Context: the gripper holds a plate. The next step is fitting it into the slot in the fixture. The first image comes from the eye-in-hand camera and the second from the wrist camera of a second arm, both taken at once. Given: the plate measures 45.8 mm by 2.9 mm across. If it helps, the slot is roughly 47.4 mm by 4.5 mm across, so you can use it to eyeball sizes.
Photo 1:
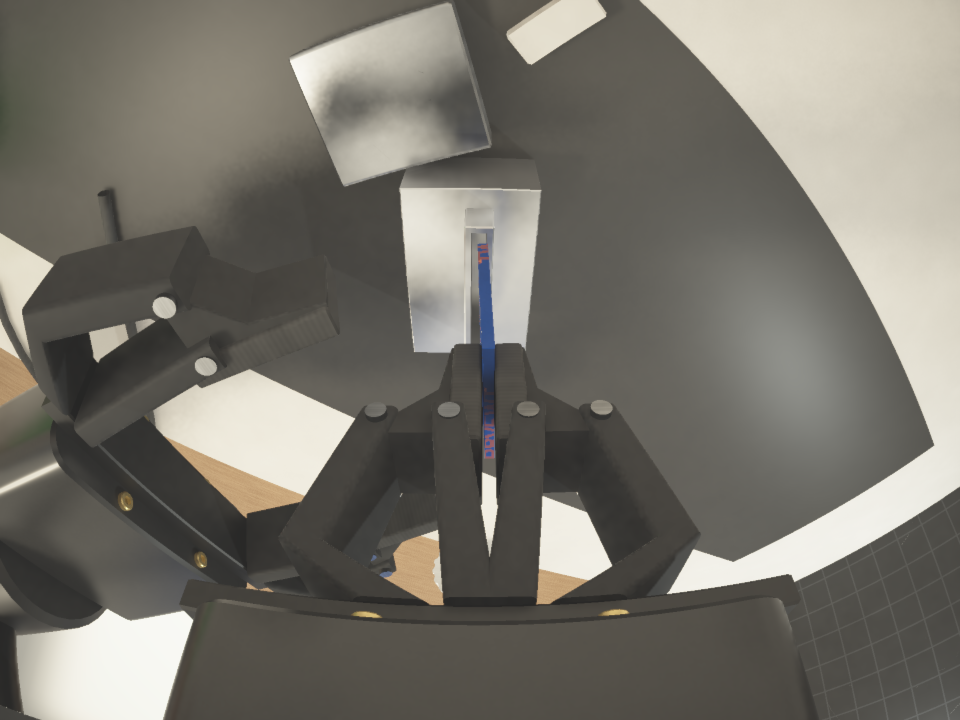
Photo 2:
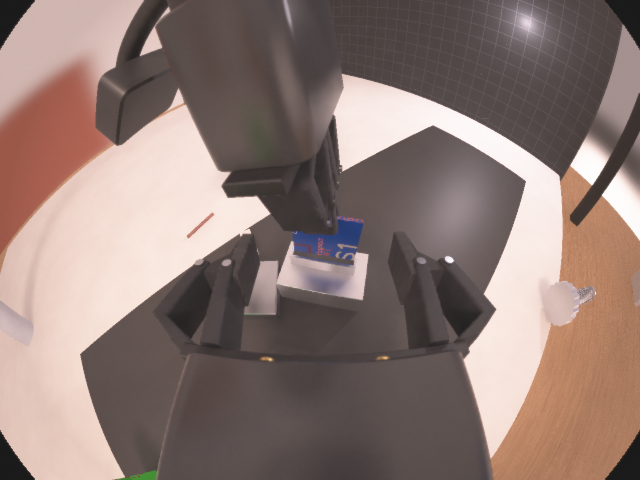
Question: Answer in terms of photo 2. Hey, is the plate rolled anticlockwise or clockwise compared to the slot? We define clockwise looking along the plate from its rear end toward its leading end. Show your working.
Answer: Across its leading end, its midline runs from (294, 248) to (354, 258)
Matched to the slot, that would run from (294, 248) to (354, 259)
So it's rolled about 2° anticlockwise
=> Anticlockwise

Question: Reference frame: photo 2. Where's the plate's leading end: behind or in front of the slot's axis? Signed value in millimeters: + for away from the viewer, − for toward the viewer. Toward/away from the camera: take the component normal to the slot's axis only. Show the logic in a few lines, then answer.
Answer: Photo 2: leading end at (324, 253), slot at (323, 257)
Photo 1: leading end at (483, 304), slot at (477, 299)
Let g be the gap along the axis, d the offset away from photo 2's camera, and s the offset to the right in photo 2
s ≈ 0.8 mm
In photo 2 it looks 2.8 mm out along the axis: 0.54 g + 0.84 d = 2.8
In photo 1 it looks 1.8 mm out along the axis: 0.61 g - 0.18 d + 0.77 s = 1.8
Solving: g = 2.5 mm, d = 1.8 mm
=> 1.8

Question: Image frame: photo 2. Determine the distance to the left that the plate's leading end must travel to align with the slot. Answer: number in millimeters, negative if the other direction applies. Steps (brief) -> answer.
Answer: Leading end at (324, 253), slot at (323, 257)
Gap along the axis ≈ 2.4 mm
Pushed straight in, it lands at (324, 255)
Its miss has a component of 1.0 px to the right
Scale that way ≈ 1.32 px/mm
Offset = 1.0 / 1.32 = 0.8 mm
=> 0.8

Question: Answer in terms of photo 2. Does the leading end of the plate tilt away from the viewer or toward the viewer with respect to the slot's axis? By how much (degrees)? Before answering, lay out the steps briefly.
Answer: If it were straight, the plate would be seen about 34° from end-on
It's seen about 35° from end-on
Its rear end leans 35 - 34 = 1° away from the viewer, so its leading end points toward the viewer
=> Toward, 1 degree

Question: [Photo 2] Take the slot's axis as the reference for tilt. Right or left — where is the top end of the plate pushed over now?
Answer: It is pushed over to the right.

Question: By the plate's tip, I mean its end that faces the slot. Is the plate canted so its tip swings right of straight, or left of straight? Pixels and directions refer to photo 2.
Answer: Left
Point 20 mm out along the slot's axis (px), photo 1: (476, 342)
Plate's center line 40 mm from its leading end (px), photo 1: (489, 408)
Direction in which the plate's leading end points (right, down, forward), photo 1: [-0.03, -0.73, 0.68]
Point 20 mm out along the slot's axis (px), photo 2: (322, 241)
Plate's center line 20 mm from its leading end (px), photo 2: (325, 237)
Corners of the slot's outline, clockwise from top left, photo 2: (294, 250), (354, 260), (353, 265), (292, 254)
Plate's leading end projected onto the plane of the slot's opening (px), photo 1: (483, 300)
